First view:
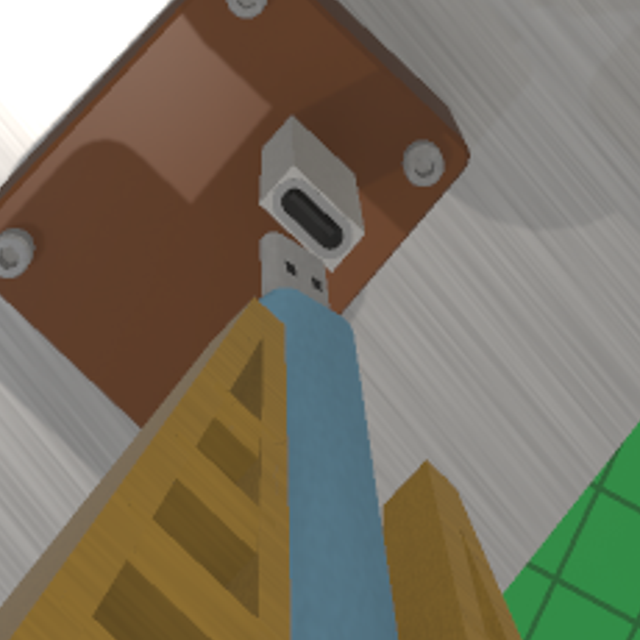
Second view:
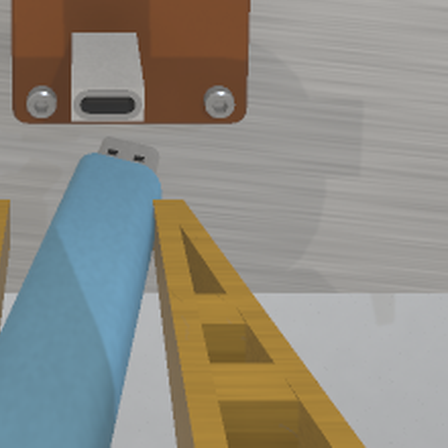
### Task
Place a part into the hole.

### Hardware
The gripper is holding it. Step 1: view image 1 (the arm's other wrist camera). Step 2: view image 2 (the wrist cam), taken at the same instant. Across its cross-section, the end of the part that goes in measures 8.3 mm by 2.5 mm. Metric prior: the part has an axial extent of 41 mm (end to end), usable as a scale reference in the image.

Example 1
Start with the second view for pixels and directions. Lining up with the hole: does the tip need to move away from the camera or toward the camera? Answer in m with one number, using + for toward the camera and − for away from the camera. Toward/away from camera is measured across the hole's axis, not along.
-0.0002
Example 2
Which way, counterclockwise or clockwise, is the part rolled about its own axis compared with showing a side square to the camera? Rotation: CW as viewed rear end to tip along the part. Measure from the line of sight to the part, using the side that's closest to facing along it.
Counterclockwise
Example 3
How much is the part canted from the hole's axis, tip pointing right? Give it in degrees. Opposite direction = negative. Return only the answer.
16.2
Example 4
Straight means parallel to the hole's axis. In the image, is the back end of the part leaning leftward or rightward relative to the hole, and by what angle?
Leftward, 16.2°
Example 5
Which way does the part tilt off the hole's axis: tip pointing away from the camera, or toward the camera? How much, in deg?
Away, 14.4 degrees
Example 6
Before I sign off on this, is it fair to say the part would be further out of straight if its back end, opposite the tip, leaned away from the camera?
No
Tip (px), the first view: x=292, y=251
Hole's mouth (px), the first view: x=312, y=218
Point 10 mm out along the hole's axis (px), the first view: x=316, y=277
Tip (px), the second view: x=130, y=150
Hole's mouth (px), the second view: x=107, y=104
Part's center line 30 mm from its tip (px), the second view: x=59, y=364
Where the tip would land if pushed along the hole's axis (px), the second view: x=125, y=102
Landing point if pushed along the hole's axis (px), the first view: x=291, y=204
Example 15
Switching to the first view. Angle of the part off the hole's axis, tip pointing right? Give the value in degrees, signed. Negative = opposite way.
-2.9
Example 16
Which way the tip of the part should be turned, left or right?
It should be turned to the right.
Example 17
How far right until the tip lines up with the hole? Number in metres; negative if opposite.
0.0023
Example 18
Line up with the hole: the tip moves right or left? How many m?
Right, 0.0023 m
